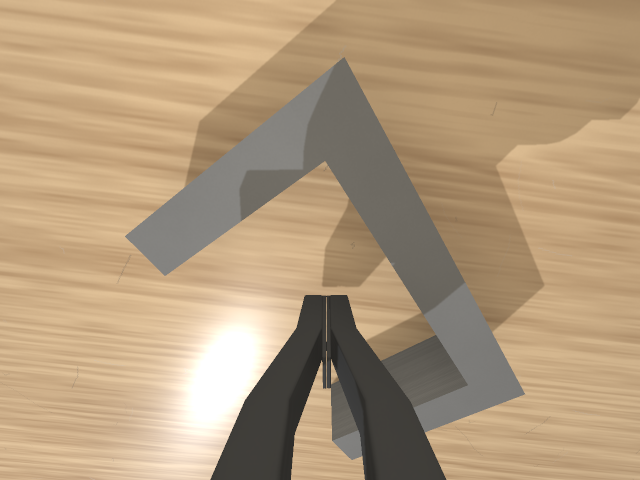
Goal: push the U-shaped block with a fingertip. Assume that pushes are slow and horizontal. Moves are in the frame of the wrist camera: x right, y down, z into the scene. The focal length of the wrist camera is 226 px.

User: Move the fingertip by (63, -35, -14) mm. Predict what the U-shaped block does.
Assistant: It slides along with almost no turn.

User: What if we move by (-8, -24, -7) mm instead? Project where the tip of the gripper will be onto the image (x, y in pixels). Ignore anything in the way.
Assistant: (310, 265)
